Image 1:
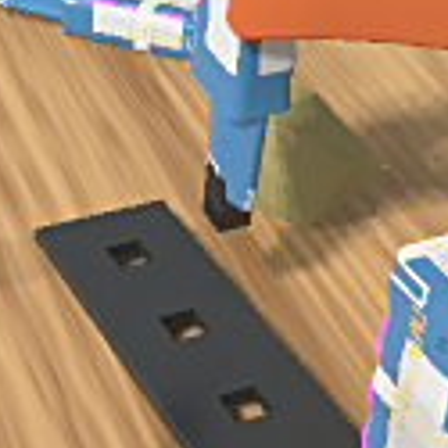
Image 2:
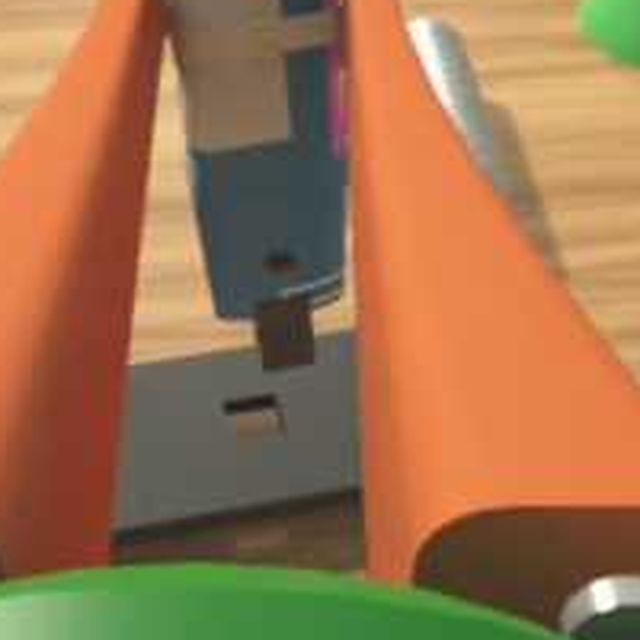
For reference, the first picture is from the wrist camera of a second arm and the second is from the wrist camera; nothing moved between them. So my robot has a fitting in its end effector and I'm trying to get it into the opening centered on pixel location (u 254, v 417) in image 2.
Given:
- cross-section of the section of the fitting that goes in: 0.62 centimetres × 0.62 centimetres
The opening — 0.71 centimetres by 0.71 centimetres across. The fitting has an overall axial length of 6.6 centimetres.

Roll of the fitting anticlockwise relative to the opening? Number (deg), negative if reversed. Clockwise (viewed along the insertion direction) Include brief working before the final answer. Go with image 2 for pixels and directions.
Across its bottom, its midline runs from (258, 355) to (310, 346)
Matched to the opening, that would run from (259, 356) to (310, 345)
So it's rolled about 2° clockwise
Answer: -2
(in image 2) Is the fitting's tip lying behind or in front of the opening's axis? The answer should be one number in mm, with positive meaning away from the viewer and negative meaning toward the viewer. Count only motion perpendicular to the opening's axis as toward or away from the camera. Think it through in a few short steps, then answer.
Image 2: bottom at (284, 350), opening at (254, 417)
Image 1: bottom at (226, 219), opening at (184, 324)
Let g be the gap along the axis, d the offset away from image 2's camera, and s the offset to the right in image 2
s ≈ 3.8 mm
In image 2 it looks 7.4 mm out along the axis: 0.69 g + 0.73 d - 0.01 s = 7.4
In image 1 it looks 18.4 mm out along the axis: 0.78 g - 0.18 d + 0.6 s = 18.4
Solving: g = 18.9 mm, d = -7.7 mm
Answer: -7.7
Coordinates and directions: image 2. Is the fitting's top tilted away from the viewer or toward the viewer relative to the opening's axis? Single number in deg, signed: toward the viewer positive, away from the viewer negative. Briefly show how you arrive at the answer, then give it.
If it were straight, the fitting would be seen about 46° from end-on
It's seen about 46° from end-on
Its top leans 46 - 46 = 0°
Answer: 0
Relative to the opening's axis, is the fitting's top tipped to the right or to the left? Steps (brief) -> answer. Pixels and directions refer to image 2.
Bottom at (284, 350)
30 mm back along its center line: (266, 144)
If it were straight, that would be at (284, 144)
The difference has a component of 18.3 px to the left
At about 9.34 px/mm, that's 18.3 / 9.34 = 2.0 mm
Its top leans asin(2.0 / 30) = 4° that way, so its bottom points to the right
Answer: left
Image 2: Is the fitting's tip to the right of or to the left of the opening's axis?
right
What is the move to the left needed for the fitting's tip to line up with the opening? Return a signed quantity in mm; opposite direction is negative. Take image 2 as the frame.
+3.8
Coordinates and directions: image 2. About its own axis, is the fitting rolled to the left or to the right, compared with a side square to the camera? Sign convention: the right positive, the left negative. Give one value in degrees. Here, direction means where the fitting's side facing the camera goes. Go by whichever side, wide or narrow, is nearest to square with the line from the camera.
+7
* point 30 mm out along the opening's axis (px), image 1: (192, 181)
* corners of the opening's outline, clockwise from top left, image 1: (157, 317), (193, 308), (211, 330), (175, 340)
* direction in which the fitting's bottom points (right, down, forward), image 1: [-0.10, 0.72, 0.69]
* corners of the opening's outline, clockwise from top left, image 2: (222, 401), (275, 392), (286, 433), (232, 442)
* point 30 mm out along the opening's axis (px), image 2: (251, 236)
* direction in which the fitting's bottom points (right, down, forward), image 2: [0.07, 0.86, 0.50]
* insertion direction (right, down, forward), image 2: [0.00, 0.86, 0.51]
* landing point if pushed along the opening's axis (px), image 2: (284, 463)
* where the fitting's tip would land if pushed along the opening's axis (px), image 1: (219, 306)
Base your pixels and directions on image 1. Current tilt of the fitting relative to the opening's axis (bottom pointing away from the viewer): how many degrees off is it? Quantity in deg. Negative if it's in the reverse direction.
+4
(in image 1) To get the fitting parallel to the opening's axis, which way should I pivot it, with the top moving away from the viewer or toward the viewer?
away
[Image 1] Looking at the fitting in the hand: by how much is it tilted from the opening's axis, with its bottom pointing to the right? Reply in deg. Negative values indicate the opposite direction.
-1
